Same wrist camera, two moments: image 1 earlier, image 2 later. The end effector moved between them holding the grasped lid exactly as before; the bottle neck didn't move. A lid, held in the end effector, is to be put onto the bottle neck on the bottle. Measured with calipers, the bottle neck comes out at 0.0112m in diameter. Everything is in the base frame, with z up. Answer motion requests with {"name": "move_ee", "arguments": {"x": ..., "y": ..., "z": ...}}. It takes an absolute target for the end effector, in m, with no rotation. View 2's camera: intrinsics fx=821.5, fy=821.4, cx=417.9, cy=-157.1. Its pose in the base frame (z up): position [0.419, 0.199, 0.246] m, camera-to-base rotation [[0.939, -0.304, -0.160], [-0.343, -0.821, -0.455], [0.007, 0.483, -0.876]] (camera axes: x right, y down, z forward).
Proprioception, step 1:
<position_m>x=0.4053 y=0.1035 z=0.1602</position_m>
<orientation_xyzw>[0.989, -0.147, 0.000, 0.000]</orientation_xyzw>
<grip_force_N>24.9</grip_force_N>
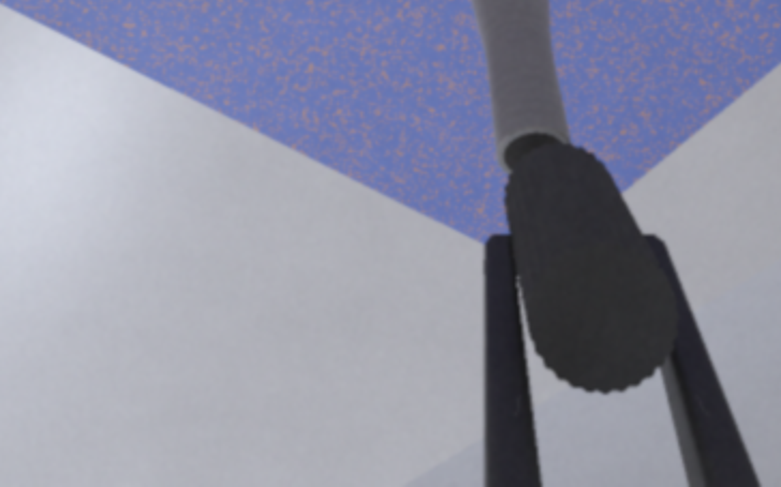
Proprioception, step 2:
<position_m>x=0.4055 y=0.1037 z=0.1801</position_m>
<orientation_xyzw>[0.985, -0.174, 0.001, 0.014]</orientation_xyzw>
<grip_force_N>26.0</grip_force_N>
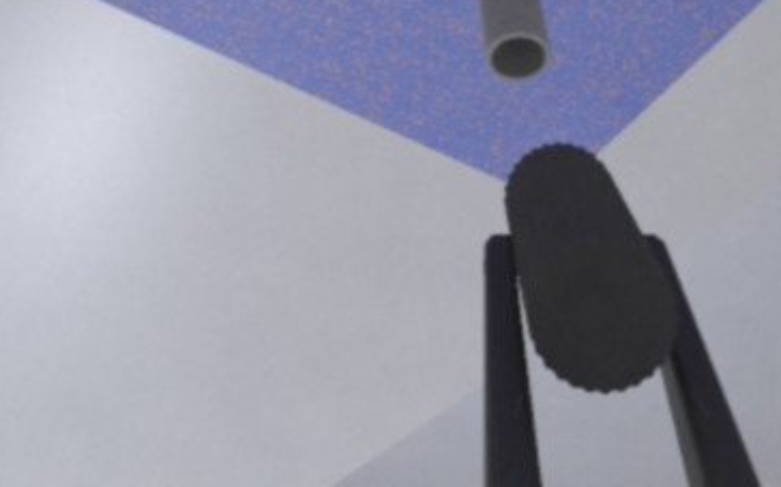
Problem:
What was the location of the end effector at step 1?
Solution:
x=0.4053 y=0.1035 z=0.1602
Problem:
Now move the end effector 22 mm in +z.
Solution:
{"name": "move_ee", "arguments": {"x": 0.4055, "y": 0.1037, "z": 0.2021}}
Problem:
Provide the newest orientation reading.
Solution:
[0.985, -0.174, 0.001, 0.014]
